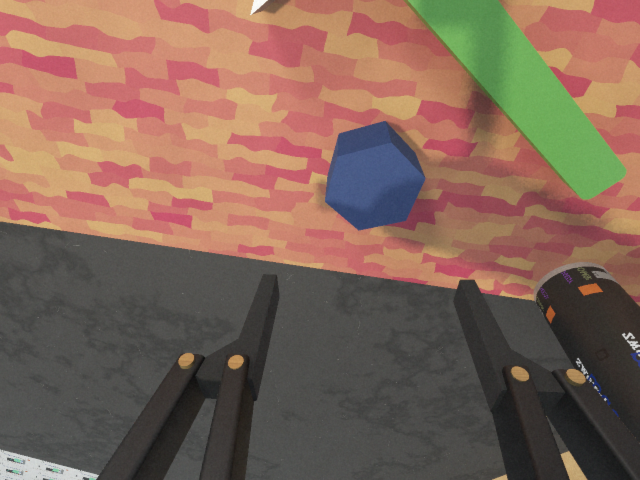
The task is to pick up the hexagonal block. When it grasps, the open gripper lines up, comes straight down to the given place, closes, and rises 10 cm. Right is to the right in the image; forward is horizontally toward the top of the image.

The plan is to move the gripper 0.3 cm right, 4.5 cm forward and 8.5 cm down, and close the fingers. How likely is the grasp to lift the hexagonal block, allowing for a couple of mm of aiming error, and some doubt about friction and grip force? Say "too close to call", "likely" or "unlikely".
unlikely

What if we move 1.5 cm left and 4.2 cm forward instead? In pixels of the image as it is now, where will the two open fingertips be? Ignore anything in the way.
[226, 195] and [440, 197]

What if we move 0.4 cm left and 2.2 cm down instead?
[276, 252] and [433, 255]

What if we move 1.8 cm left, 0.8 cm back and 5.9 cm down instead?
[263, 221] and [391, 223]
